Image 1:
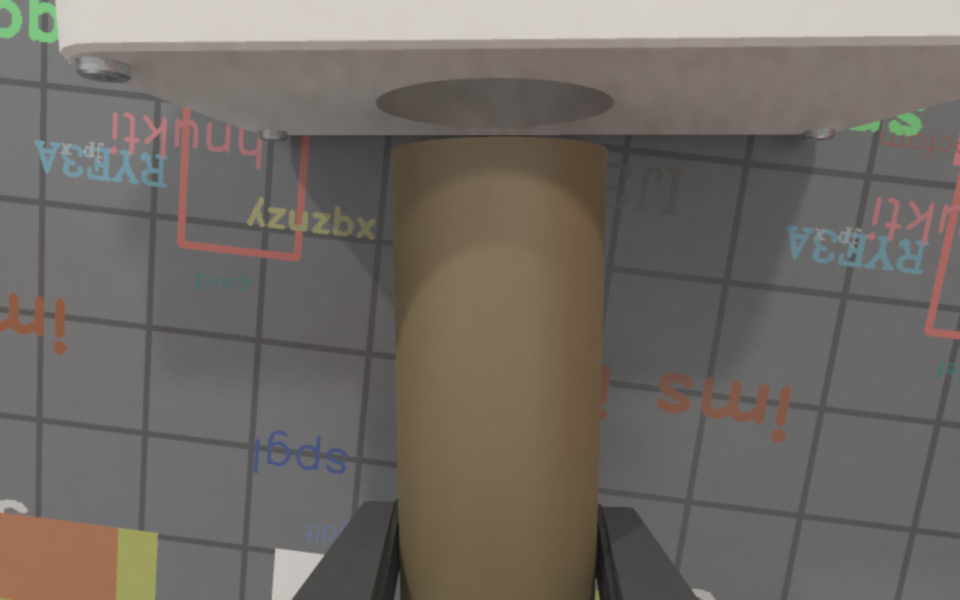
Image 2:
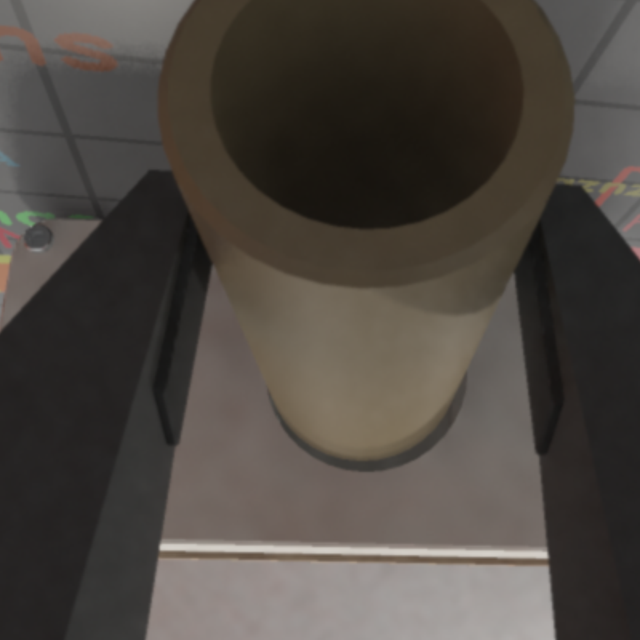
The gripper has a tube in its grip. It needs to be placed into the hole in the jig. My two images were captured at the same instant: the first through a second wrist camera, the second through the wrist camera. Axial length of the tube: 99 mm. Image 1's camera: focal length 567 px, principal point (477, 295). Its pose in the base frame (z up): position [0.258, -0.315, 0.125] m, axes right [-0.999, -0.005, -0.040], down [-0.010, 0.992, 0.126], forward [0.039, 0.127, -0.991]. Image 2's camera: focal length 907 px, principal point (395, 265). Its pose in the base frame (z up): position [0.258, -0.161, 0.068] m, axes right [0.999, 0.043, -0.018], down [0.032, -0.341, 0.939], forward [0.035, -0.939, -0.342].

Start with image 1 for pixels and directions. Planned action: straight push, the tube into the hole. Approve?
Yes. It's lined up and straight, so push it straight in.
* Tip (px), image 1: (498, 152)
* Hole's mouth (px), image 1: (494, 107)
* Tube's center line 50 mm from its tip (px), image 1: (497, 438)
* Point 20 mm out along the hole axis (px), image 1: (493, 227)
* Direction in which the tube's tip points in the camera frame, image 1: [0.00, -0.99, -0.13]
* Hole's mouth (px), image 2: (367, 369)
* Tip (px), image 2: (363, 364)
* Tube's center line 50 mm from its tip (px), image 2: (364, 276)
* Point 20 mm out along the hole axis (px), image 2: (368, 342)
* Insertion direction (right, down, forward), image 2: [-0.04, 0.34, 0.94]
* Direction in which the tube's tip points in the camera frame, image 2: [-0.04, 0.34, 0.94]
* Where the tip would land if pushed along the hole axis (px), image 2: (362, 373)
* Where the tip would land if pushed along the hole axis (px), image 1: (499, 106)
